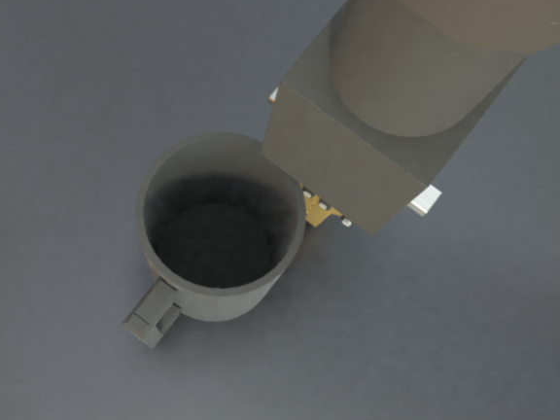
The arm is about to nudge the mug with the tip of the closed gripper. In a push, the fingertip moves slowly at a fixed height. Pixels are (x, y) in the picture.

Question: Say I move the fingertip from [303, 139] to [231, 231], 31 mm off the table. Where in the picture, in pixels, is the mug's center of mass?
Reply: [208, 251]

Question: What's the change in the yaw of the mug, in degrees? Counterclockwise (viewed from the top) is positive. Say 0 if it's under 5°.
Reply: 0
